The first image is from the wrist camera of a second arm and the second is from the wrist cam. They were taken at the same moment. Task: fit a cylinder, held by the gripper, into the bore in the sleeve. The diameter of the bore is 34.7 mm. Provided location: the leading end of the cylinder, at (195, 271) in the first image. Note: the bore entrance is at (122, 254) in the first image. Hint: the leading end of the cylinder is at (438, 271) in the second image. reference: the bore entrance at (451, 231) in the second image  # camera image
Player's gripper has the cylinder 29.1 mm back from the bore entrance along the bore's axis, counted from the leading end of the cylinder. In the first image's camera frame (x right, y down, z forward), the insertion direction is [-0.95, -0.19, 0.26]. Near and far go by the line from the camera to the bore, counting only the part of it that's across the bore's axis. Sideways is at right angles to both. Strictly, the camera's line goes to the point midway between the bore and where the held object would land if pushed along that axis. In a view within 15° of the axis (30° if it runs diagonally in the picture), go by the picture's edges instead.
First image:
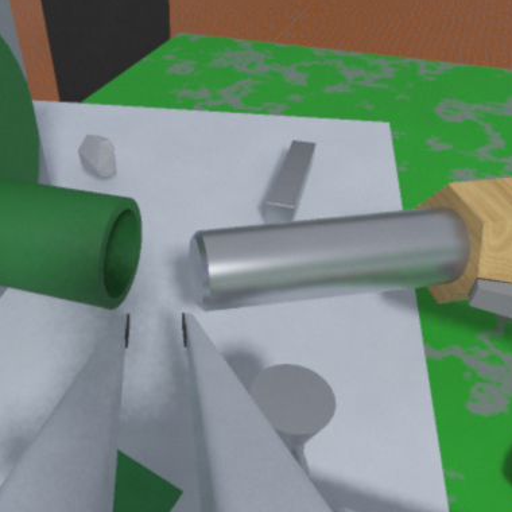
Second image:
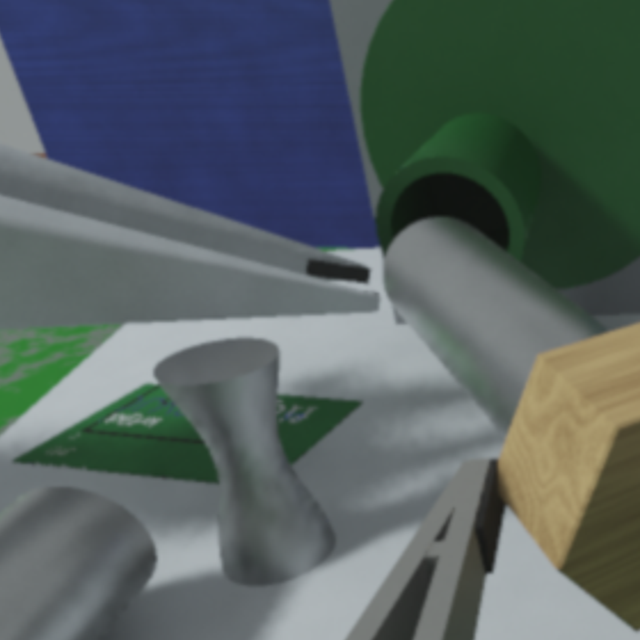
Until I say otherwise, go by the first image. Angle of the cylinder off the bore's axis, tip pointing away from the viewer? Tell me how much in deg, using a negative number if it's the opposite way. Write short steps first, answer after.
If it were straight, the cylinder would be seen about 78° from end-on
It's seen about 100° from end-on
Its tail end leans 100 - 78 = 22° away from the viewer, so its tip points toward the viewer
Answer: -22
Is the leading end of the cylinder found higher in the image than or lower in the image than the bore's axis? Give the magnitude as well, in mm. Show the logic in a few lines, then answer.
Tip at (195, 271), bore at (122, 254)
Gap along the axis ≈ 29.1 mm
Pushed straight in, it lands at (123, 258)
Its miss has a component of 3.9 px toward the bottom of the picture
Scale that way ≈ 2.59 px/mm
Offset = 3.9 / 2.59 = 1.5 mm
Answer: 1.5 mm lower
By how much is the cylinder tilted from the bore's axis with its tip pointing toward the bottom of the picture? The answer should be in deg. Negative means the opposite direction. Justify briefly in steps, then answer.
Tip at (195, 271)
50 mm back along its center line: (323, 258)
If it were straight, that would be at (334, 297)
The difference has a component of 38.6 px toward the top of the picture
At about 2.74 px/mm, that's 38.6 / 2.74 = 14.1 mm
Its tail end leans asin(14.1 / 50) = 16° that way, so its tip points toward the bottom of the picture
Answer: 16
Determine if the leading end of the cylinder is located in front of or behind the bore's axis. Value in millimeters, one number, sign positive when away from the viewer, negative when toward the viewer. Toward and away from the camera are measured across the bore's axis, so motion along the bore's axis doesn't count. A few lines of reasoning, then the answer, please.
The first image: tip at (195, 271), bore at (122, 254)
The second image: tip at (438, 271), bore at (451, 231)
Let g be the gap along the axis, d the offset away from the first image's camera, and s the offset downward in the first image
s ≈ 1.5 mm
In the first image it looks 28.1 mm out along the axis: 0.94 g + 0.35 d = 28.1
In the second image it looks 2.3 mm across the axis (right is positive): 0.99 d - 0.11 s = 2.3
Solving: g = 29.0 mm, d = 2.5 mm
Answer: 2.5
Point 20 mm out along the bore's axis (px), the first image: (171, 263)
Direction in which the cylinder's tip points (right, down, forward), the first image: [-0.99, 0.11, -0.10]
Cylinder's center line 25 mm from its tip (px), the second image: (471, 302)
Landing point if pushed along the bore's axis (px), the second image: (455, 240)
